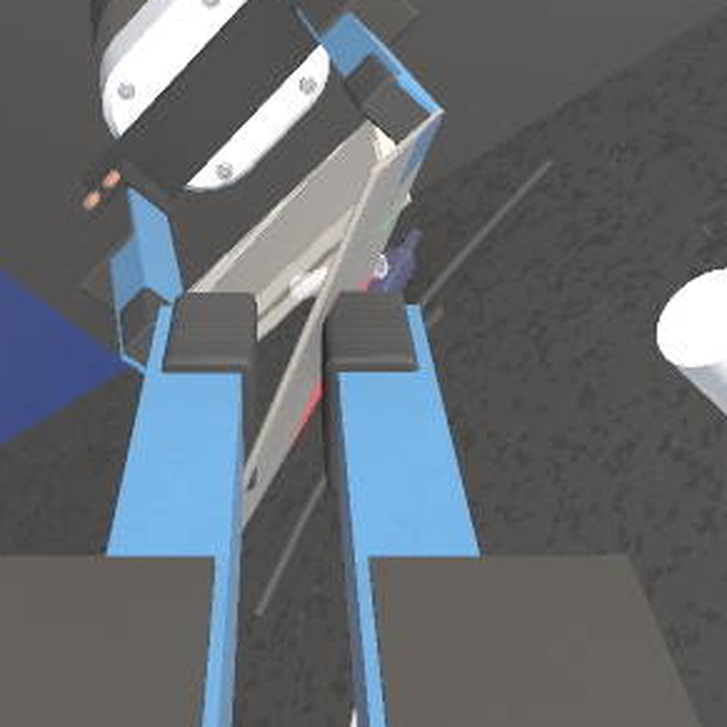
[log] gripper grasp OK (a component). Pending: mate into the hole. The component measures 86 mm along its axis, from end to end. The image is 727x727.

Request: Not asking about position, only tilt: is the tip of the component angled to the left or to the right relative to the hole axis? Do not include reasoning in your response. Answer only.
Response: right
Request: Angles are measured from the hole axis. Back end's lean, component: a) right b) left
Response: b
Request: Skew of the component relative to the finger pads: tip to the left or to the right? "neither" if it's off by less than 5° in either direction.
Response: right
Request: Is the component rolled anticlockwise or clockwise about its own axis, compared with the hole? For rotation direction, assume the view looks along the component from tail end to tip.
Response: anticlockwise
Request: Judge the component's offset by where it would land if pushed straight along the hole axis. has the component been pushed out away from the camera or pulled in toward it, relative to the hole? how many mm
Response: pulled in toward the camera, 12.2 mm
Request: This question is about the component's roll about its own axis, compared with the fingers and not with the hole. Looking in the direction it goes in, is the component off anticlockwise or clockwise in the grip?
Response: clockwise
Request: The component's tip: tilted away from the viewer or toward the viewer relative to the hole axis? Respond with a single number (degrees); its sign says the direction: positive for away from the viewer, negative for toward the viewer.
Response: 13
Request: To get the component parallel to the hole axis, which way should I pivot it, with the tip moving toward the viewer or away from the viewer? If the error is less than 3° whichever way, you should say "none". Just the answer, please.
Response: toward
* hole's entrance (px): (281,297)
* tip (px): (378,255)
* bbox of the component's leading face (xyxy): [318, 115, 441, 388]
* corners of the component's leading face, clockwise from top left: (436,115), (441,117), (323,388), (318,386)
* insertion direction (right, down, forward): [0.03, -0.34, 0.94]
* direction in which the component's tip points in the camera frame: [0.23, -0.13, 0.97]
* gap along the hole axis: 12.3 mm
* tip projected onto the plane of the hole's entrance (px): (373,228)
